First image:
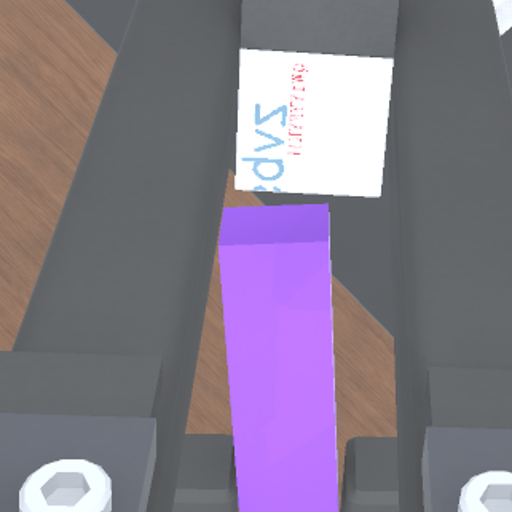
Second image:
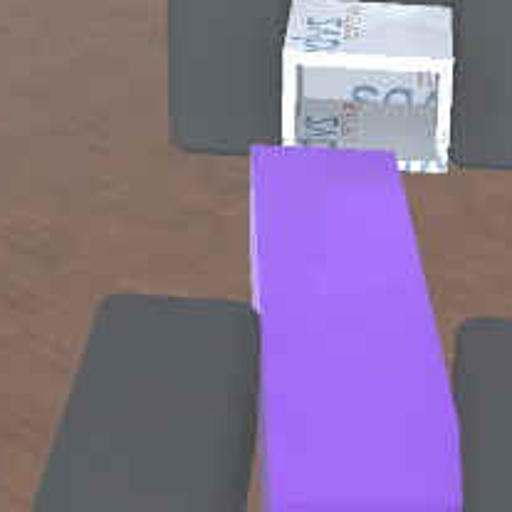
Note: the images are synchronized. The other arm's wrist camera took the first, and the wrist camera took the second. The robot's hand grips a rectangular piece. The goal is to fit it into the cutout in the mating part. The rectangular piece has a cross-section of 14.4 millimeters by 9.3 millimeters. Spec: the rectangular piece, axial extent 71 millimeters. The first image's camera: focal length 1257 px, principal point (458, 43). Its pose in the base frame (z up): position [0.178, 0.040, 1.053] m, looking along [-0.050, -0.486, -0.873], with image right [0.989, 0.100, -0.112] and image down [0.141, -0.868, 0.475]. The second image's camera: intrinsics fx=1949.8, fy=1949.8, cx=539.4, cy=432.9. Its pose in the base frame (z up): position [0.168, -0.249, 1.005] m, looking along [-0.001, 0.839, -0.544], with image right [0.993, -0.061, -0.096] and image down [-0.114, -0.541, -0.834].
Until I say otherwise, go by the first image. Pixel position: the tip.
(275, 224)
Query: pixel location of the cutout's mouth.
(309, 168)
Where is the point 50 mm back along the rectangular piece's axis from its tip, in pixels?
(290, 501)
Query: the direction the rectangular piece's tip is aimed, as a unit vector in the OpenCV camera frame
[0.01, -0.91, -0.42]
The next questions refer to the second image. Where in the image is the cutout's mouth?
(366, 114)
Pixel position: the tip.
(321, 190)
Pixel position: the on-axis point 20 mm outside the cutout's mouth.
(361, 183)
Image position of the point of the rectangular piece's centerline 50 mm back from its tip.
(352, 419)
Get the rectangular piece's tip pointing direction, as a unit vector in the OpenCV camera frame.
[-0.15, -0.47, 0.87]
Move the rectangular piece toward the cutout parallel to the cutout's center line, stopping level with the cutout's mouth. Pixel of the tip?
(326, 150)
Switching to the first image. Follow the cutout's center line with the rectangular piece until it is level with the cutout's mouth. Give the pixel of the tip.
(279, 149)
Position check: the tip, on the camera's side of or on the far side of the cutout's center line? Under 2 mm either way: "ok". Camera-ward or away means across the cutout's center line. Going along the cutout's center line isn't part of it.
far side
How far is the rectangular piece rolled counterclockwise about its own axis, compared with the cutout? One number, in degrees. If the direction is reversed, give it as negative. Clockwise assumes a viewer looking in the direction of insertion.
-1
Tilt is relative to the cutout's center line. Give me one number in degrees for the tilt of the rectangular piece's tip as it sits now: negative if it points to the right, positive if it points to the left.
+5°
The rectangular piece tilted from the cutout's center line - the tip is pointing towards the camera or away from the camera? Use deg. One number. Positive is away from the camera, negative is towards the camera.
+1
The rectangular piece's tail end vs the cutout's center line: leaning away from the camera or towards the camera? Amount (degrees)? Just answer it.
towards, 1 degree
